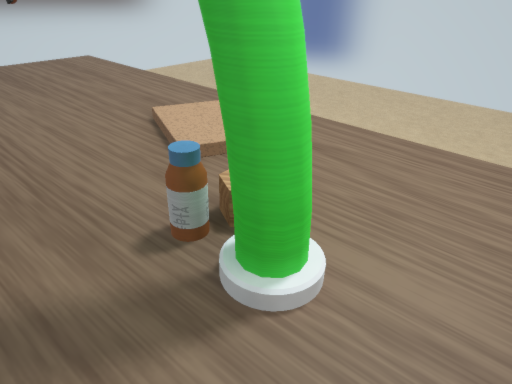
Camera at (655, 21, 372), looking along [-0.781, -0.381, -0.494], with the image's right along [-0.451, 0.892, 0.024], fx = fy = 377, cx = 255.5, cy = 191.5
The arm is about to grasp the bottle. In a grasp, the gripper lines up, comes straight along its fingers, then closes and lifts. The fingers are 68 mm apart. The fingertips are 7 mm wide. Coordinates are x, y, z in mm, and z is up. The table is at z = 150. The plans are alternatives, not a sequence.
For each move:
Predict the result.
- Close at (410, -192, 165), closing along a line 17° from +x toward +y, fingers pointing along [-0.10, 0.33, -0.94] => It slips out as the fingers close.
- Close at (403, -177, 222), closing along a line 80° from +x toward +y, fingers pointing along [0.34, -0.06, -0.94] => It's held firmly, and lifts cleanly.
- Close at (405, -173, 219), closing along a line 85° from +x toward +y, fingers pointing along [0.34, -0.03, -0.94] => It's held firmly, and lifts cleanly.
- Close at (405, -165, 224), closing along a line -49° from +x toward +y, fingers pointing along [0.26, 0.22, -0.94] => It's held firmly, and lifts cleanly.
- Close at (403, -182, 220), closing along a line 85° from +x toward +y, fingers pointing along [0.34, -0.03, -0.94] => It's held firmly, and lifts cleanly.
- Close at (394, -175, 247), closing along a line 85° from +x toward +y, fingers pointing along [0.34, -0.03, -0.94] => The fingers miss it, and close on air.
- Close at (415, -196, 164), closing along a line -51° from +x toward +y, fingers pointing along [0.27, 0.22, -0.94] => A finger hits the bottle on the way in.
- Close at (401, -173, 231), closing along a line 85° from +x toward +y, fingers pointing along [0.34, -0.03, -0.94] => It's held firmly, and lifts cleanly.
